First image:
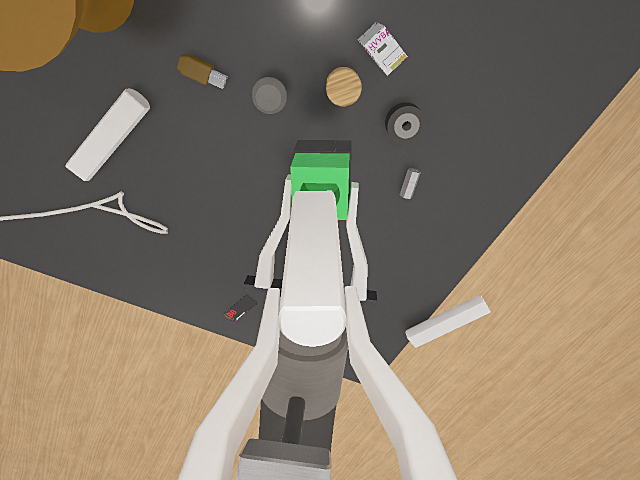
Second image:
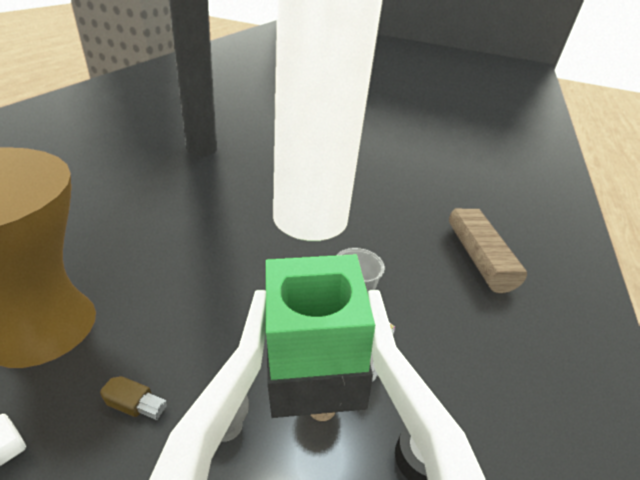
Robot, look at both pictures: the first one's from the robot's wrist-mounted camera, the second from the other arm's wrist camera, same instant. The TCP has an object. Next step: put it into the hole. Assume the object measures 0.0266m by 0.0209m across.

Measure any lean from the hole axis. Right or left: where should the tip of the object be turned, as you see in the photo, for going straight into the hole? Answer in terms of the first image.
right
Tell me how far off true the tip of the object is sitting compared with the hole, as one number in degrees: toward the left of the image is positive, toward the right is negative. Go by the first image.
4°
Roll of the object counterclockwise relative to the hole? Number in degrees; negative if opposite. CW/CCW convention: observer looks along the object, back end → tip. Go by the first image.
0
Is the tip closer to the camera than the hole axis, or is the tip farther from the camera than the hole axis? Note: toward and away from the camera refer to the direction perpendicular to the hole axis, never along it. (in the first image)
Closer
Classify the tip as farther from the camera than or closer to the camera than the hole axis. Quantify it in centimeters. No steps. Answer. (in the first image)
Closer, 0.7 cm
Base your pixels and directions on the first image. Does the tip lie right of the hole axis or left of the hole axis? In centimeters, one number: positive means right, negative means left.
-0.3
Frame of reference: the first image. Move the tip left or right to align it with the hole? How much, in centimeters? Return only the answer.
Right, 0.3 cm
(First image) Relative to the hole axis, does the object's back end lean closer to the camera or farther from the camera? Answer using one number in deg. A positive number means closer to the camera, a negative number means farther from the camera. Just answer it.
1
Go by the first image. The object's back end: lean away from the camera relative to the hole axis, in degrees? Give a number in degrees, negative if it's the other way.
-1
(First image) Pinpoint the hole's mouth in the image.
[319, 194]
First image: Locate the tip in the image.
[314, 201]
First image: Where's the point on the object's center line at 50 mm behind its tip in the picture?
[313, 242]
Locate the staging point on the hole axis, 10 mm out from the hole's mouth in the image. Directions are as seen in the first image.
[318, 200]
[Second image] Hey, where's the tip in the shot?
[310, 220]
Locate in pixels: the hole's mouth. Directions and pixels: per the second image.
[316, 289]
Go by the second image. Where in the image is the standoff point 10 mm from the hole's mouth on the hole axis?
[316, 270]
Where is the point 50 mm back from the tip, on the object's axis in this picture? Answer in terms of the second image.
[322, 76]
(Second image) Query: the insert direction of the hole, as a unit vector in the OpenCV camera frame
[-0.01, 0.78, 0.63]
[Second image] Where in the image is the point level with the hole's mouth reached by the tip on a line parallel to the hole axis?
[310, 275]
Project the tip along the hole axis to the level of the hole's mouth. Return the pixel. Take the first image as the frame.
[317, 183]
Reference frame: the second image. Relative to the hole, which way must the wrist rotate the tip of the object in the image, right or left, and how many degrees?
Right, 4 degrees
